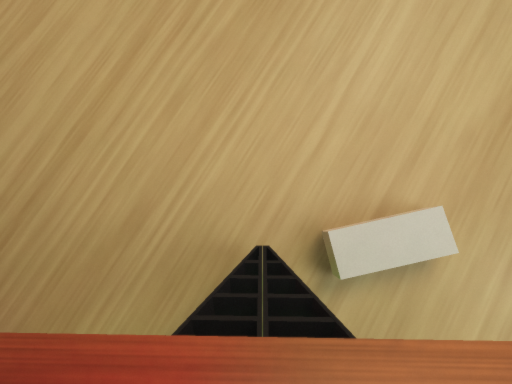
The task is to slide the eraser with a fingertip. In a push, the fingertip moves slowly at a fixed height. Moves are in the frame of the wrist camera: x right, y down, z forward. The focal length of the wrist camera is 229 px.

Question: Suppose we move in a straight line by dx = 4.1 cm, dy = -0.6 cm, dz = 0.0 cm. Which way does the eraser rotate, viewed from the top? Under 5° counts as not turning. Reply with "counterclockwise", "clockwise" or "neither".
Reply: neither
